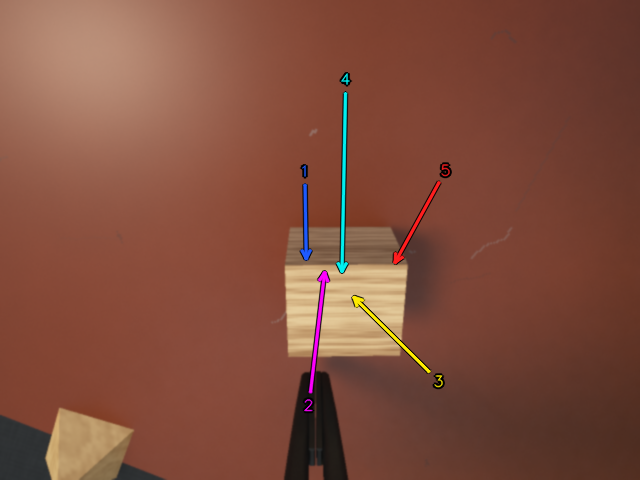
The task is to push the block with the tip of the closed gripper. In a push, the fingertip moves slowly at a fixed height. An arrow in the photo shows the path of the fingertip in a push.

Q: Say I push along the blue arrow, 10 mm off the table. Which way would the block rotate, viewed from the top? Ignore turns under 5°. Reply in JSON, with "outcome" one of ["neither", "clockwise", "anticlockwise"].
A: {"outcome": "anticlockwise"}
